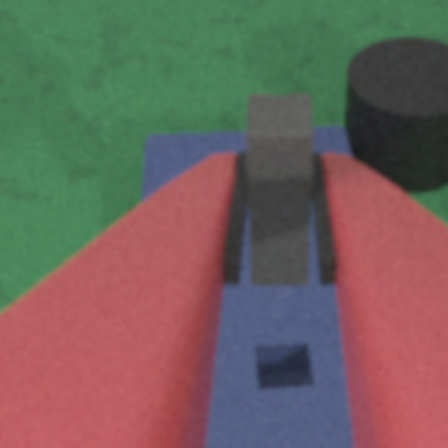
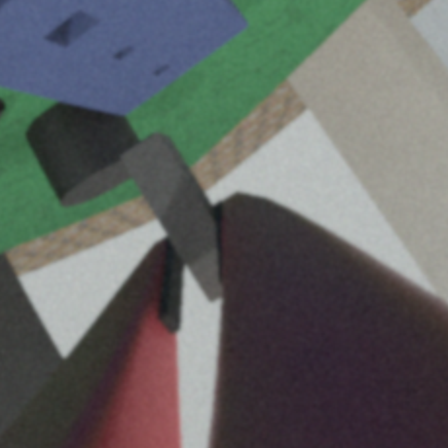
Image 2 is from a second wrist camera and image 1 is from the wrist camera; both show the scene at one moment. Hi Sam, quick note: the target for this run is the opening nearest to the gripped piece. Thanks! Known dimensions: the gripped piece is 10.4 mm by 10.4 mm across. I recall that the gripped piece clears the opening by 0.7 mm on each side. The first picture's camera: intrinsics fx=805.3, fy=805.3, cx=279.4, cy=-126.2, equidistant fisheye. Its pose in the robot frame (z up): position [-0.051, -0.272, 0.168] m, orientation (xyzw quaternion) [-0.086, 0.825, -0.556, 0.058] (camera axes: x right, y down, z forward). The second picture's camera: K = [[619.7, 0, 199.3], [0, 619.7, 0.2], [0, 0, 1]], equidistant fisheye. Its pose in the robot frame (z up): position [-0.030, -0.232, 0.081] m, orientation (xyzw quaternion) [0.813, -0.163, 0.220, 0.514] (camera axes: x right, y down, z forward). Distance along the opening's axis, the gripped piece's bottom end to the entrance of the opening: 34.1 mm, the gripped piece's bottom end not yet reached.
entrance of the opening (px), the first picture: [283, 365]
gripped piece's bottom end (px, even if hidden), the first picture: [279, 267]
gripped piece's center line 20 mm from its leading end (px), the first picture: [279, 194]
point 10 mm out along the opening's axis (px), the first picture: [283, 340]
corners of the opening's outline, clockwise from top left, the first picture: [254, 346], [308, 342], [314, 385], [258, 389]
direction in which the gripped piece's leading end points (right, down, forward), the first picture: [0.00, 0.93, 0.38]
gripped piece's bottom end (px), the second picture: [144, 144]
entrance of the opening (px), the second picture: [72, 29]
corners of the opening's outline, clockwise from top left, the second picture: [42, 38], [79, 9], [101, 20], [65, 47]
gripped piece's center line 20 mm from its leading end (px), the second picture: [190, 218]
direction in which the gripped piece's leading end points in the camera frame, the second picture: [-0.53, -0.76, 0.38]
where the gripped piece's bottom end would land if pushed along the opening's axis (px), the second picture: [76, 28]
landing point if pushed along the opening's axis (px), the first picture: [279, 363]
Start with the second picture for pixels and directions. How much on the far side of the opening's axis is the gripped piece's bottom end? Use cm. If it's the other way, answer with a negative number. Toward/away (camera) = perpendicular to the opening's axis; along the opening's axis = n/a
0.1
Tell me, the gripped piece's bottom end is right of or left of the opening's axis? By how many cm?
0.1 cm right
